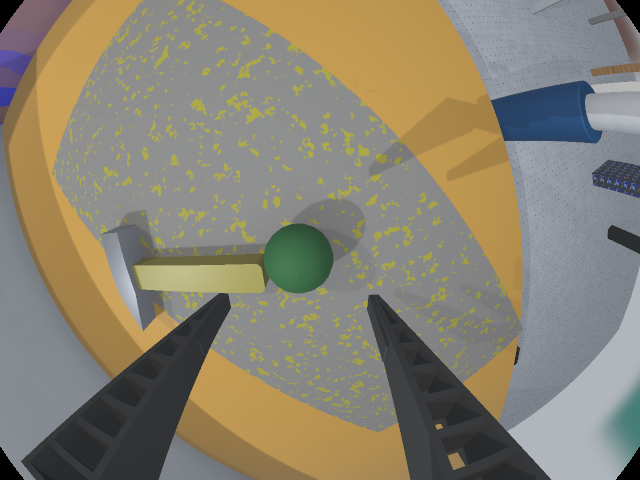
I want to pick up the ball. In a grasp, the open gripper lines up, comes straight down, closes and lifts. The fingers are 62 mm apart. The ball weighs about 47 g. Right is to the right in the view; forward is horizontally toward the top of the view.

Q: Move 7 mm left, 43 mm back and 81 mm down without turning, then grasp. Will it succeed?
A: No
